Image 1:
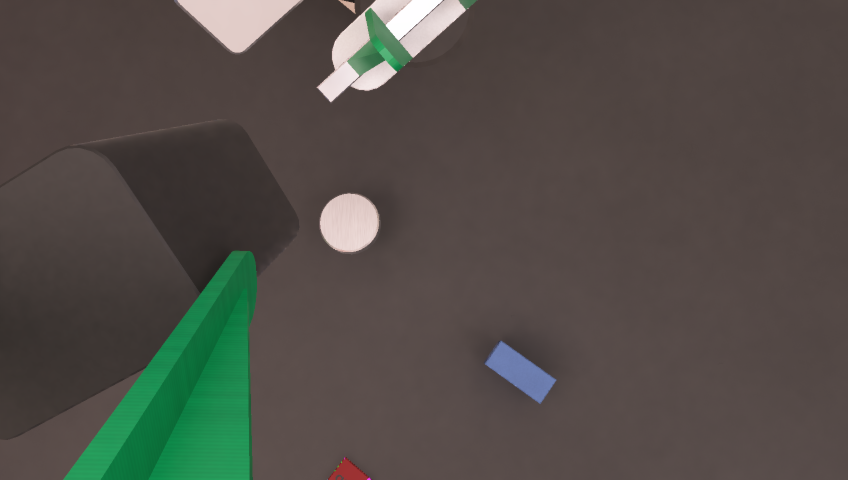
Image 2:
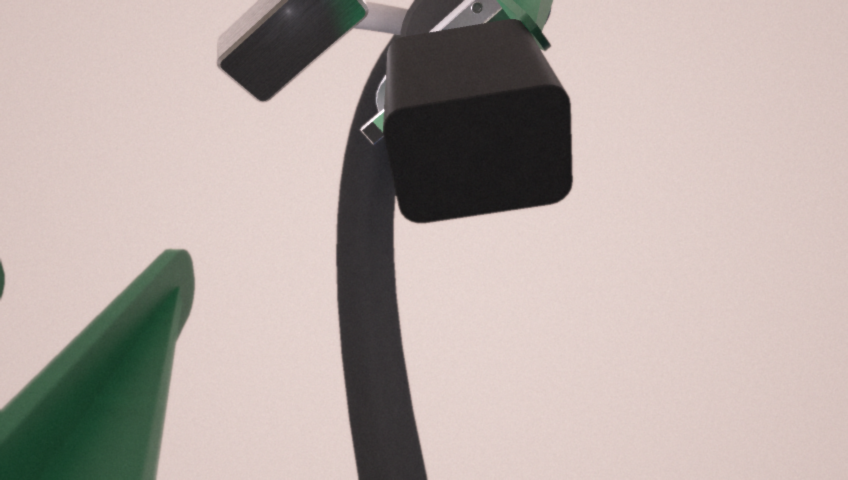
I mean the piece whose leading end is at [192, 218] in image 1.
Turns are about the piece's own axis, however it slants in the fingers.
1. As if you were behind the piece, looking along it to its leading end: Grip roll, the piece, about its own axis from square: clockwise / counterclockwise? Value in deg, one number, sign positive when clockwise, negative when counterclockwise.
-31.3
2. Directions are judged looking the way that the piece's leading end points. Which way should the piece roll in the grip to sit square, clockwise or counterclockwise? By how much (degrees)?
31.3° clockwise
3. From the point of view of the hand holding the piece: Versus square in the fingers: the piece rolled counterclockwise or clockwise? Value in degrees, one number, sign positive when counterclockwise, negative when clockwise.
31.3
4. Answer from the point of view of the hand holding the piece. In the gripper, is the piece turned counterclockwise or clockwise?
counterclockwise
